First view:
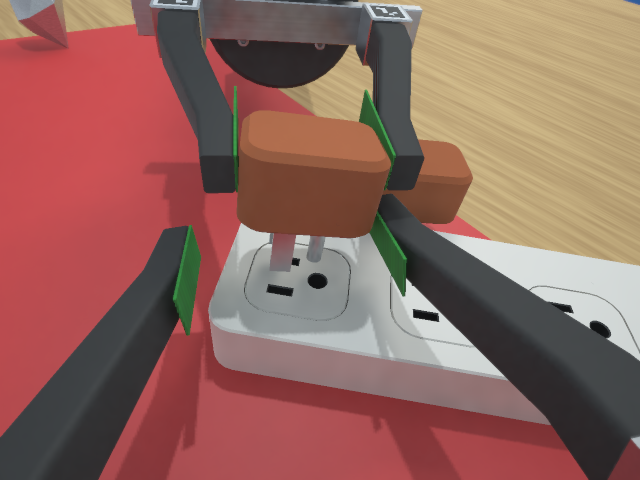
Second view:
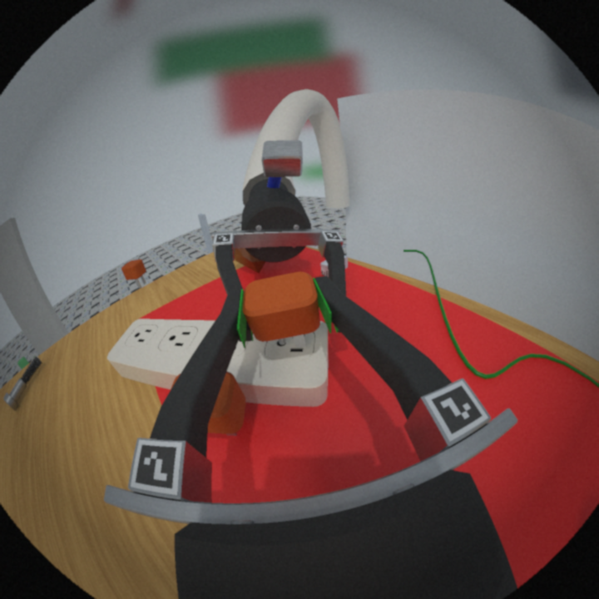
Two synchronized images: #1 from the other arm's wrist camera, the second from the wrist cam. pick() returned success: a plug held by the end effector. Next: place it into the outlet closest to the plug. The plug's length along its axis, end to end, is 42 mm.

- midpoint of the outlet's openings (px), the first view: (299, 277)
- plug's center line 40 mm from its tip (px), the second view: (278, 292)
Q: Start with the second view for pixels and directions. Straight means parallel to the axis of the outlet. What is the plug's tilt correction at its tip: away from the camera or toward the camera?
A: The tip needs 7° toward the camera.
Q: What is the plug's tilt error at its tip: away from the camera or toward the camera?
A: The tip is off by 7° away from the camera.
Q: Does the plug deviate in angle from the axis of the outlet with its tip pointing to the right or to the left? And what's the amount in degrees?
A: right, 4 deg
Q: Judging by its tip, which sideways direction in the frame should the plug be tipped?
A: Left
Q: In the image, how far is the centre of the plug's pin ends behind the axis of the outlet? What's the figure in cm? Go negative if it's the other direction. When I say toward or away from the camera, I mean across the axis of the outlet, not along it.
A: -0.36
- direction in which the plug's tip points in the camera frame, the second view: [0.15, 0.73, 0.66]
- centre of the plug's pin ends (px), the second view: (291, 340)
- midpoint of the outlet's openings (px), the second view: (290, 342)
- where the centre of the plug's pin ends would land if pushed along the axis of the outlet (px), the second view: (293, 346)
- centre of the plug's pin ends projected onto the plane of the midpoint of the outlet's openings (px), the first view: (293, 269)
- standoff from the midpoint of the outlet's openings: 0.55 cm
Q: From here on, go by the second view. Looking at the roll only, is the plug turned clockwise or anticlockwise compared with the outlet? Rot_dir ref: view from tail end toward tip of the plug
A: anticlockwise
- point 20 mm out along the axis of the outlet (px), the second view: (285, 319)
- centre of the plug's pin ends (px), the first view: (295, 257)
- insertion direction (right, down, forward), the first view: [-0.11, 0.70, 0.71]
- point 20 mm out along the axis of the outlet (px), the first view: (305, 233)
